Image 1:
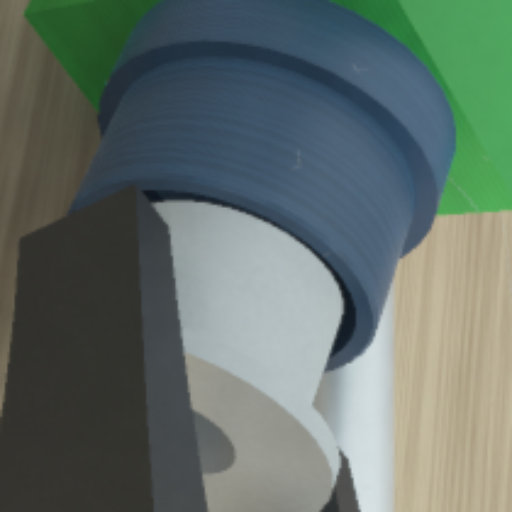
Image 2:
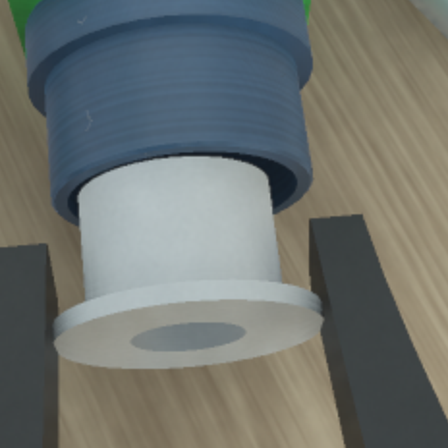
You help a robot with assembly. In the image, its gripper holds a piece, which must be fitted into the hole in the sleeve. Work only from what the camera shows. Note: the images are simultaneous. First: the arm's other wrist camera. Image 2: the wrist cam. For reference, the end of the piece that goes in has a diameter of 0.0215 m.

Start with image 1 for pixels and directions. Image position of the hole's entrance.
(215, 283)
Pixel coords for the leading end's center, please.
(226, 277)
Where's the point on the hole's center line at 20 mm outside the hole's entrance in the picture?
(140, 472)
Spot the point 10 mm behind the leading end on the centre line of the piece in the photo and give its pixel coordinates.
(190, 369)
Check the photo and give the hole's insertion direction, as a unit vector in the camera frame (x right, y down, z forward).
[0.37, -0.73, 0.58]
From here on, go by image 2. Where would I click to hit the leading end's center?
(173, 192)
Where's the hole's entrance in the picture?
(181, 196)
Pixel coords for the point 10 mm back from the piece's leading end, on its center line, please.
(182, 278)
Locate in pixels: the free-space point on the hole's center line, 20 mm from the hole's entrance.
(200, 371)
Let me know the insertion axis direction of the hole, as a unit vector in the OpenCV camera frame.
[-0.07, -0.89, 0.45]
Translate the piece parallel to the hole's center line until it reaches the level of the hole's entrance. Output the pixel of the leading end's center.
(172, 191)
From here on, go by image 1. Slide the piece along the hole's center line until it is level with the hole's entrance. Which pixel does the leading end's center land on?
(227, 276)
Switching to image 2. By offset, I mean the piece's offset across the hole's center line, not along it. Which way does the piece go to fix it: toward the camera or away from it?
Away from the camera, 2 mm.
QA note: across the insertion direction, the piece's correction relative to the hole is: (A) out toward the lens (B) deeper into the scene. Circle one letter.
B
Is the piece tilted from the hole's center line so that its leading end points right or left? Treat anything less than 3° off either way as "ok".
ok
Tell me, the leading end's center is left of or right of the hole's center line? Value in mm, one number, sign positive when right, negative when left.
-1
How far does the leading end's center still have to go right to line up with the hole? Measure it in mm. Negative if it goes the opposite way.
1
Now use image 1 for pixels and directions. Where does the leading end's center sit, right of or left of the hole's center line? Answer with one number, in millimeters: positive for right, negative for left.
1
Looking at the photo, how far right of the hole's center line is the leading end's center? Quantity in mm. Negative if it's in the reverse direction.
1
